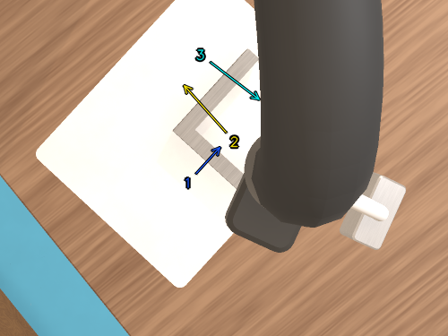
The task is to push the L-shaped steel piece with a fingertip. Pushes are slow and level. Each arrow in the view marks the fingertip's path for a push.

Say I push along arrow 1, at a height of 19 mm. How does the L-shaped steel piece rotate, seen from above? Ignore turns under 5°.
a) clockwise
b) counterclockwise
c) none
b
